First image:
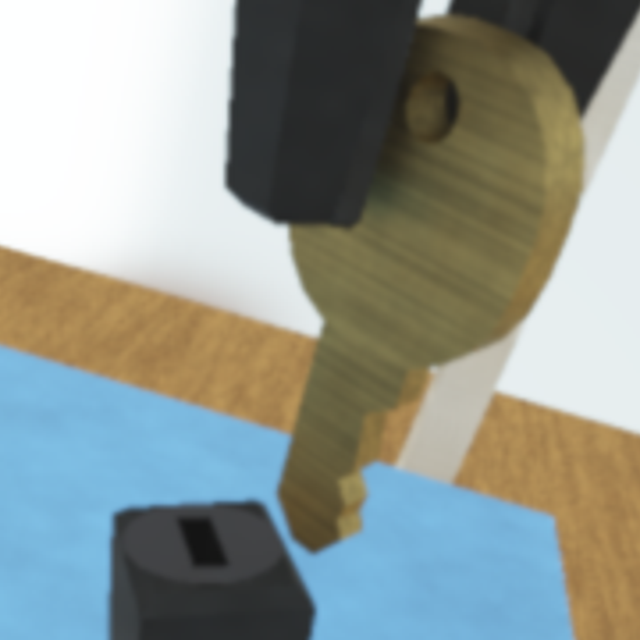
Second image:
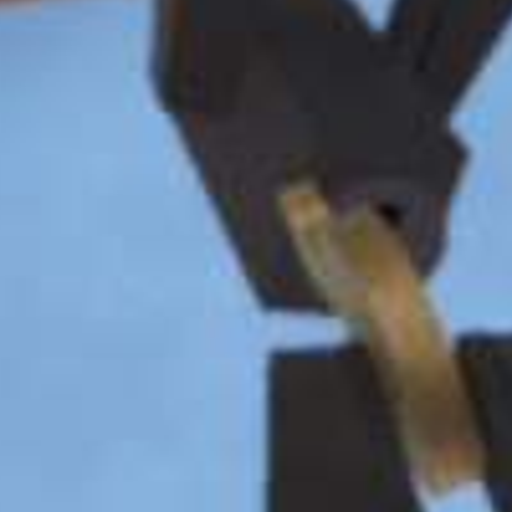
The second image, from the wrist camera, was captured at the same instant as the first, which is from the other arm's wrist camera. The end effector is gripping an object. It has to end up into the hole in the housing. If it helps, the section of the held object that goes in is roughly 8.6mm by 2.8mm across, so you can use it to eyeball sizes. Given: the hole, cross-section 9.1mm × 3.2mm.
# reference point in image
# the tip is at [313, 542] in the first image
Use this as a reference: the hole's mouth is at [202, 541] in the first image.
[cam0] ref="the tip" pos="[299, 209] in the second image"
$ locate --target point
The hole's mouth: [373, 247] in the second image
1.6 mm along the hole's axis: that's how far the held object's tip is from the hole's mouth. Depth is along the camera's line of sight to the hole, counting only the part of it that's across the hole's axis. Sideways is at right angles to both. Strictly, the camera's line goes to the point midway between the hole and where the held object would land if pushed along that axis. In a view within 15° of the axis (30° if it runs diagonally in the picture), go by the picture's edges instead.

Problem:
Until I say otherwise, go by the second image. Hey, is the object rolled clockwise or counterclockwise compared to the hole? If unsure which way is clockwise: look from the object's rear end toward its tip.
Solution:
counterclockwise

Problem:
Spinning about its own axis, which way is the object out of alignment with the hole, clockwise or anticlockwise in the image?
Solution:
It's out anticlockwise.

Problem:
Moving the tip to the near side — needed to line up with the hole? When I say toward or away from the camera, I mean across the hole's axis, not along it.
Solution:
no

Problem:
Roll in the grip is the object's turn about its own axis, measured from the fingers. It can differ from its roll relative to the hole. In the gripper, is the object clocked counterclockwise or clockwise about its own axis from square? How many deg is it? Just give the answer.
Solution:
18.1° counterclockwise

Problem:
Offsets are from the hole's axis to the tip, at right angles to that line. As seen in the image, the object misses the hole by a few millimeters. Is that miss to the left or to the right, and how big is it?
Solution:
To the left, 4 mm

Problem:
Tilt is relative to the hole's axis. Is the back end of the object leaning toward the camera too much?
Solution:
Yes
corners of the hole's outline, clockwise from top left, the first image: [176, 518], [209, 516], [230, 566], [193, 568]
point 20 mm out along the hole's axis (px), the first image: [223, 318]
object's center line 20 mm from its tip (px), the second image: [363, 300]
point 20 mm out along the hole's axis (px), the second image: [449, 372]
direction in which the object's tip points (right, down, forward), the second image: [-0.19, -0.46, 0.87]
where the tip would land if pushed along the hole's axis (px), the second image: [293, 199]
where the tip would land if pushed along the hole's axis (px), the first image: [310, 558]
